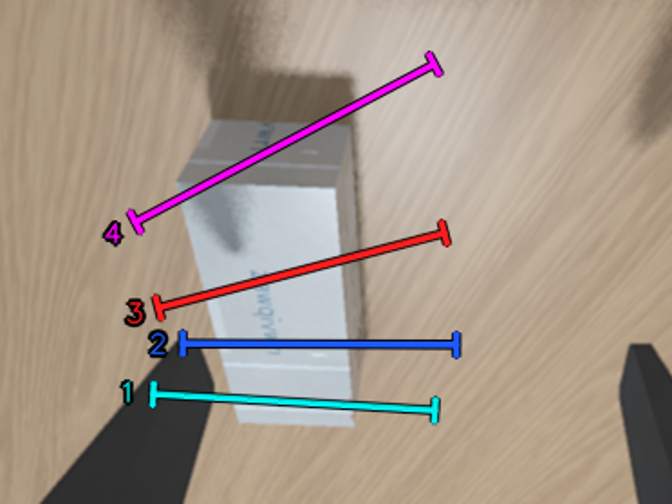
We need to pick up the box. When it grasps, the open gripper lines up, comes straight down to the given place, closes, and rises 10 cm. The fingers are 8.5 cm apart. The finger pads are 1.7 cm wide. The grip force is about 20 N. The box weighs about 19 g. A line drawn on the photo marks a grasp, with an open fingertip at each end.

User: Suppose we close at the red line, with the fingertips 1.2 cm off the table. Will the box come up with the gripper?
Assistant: Yes
